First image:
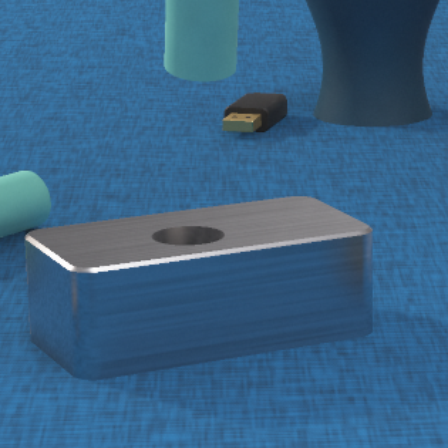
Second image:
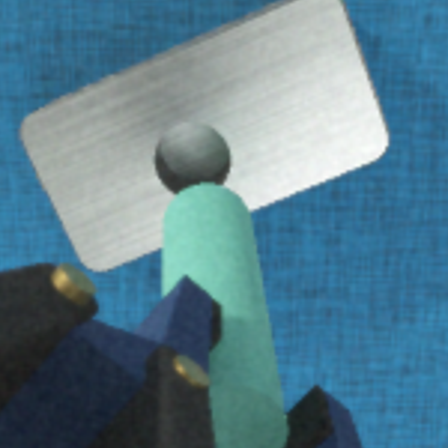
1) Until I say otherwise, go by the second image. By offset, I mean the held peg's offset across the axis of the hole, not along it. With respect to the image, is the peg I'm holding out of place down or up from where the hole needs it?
down
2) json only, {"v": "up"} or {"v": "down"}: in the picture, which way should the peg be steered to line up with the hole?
{"v": "up"}
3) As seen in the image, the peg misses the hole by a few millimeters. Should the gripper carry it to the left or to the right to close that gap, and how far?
To the left, 4.5 mm
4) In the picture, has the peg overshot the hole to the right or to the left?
It has overshot to the right.
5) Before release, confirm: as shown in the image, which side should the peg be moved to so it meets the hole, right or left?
Left
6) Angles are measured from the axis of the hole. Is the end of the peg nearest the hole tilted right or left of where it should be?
left
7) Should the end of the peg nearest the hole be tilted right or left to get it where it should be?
right
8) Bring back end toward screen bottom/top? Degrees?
Toward screen top, 13°
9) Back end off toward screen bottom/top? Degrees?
Toward screen bottom, 13°
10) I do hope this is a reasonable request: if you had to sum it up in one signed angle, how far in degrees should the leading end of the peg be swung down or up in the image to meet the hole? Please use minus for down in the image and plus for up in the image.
-13°
